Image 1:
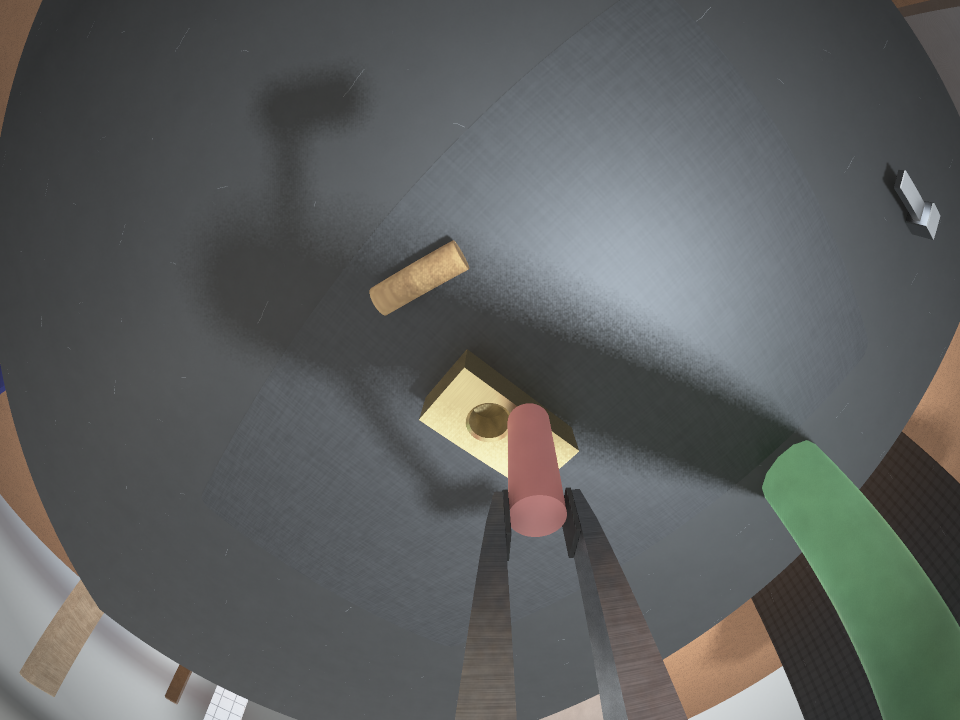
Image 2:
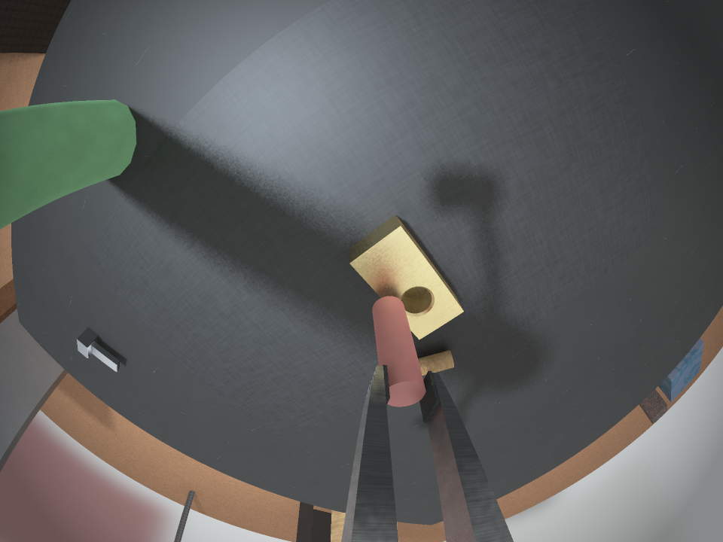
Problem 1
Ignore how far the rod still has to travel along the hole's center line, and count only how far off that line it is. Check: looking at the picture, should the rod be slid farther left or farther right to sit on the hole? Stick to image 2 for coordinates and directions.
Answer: Farther right

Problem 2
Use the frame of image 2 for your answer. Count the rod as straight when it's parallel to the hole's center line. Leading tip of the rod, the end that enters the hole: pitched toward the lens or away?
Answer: Toward the lens

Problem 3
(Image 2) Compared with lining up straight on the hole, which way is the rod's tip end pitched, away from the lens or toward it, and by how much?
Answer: Toward the lens, 3°

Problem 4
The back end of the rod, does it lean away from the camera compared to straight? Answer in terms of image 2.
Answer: Yes
